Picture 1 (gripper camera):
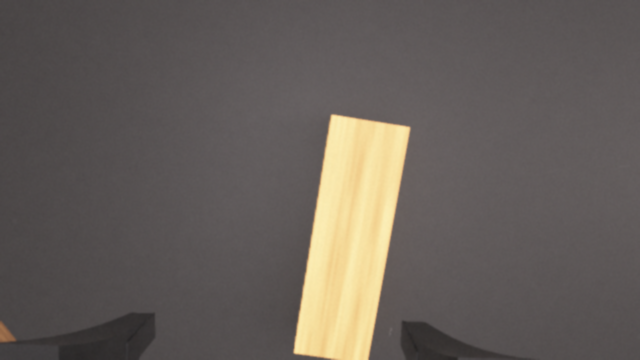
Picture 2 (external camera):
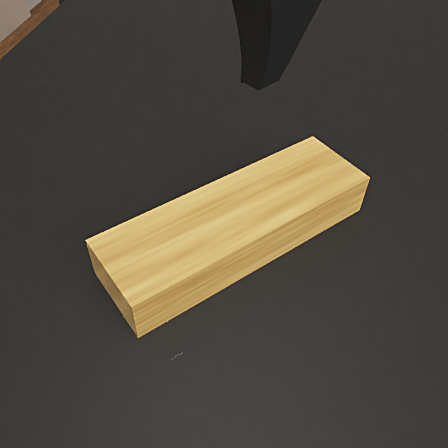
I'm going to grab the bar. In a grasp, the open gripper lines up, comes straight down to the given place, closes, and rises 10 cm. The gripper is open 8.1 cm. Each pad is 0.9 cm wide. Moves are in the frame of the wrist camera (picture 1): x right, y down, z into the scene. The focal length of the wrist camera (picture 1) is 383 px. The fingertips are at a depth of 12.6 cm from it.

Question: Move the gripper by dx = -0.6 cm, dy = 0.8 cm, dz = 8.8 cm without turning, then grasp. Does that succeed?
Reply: No.

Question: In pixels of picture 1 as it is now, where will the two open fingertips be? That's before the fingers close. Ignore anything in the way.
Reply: (212, 279) and (357, 284)

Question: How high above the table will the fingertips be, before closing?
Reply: 0.4 cm

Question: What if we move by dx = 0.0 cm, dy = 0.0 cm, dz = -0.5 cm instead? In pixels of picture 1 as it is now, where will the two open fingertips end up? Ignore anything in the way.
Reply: (148, 331) and (404, 339)

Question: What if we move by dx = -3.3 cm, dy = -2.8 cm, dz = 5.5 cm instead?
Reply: (136, 221) and (307, 227)

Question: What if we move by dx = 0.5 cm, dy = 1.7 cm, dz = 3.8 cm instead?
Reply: (205, 330) and (393, 336)
